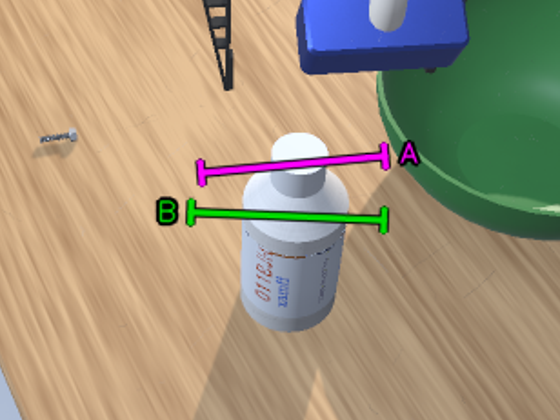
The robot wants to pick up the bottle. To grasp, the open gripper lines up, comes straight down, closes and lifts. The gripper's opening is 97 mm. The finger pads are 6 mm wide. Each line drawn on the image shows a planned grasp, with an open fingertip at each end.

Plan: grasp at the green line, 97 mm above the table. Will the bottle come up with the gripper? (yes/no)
no
